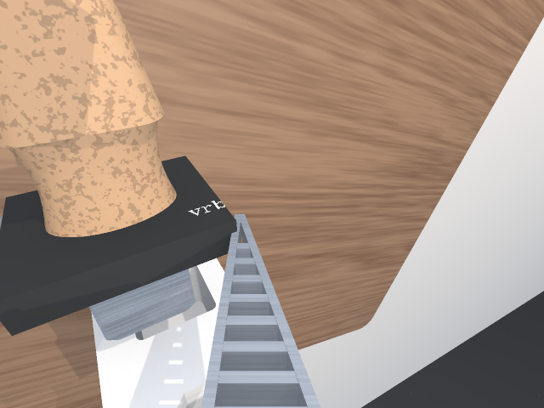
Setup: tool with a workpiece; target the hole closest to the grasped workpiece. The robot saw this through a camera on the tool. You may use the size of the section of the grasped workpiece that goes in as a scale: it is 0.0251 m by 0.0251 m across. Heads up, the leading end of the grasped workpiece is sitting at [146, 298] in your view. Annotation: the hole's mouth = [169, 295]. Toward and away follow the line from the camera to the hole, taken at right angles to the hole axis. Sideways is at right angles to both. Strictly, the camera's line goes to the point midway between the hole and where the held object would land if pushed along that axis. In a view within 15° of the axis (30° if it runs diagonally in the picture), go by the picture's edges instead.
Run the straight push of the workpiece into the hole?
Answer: Not yet. Move the workpiece 7 mm right and 6 mm farther from the camera. Then slide it straight in.
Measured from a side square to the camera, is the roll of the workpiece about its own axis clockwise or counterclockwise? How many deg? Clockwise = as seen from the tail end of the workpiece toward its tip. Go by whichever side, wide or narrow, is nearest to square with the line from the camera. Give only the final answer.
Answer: clockwise, 1°
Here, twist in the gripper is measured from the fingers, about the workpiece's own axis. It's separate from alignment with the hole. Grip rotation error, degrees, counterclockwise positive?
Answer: +30°
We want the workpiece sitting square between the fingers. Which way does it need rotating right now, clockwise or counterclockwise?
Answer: It needs rotating clockwise, by 30°.
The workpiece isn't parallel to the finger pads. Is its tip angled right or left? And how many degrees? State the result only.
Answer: 0°
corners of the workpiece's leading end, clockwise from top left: [105, 288], [171, 264], [190, 309], [115, 341]
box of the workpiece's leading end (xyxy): [105, 264, 190, 341]
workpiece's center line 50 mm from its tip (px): [97, 155]
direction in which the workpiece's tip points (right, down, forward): [0.00, 0.82, 0.58]
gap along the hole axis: 9 mm
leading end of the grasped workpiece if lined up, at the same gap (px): [164, 278]
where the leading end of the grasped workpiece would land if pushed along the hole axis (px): [152, 315]
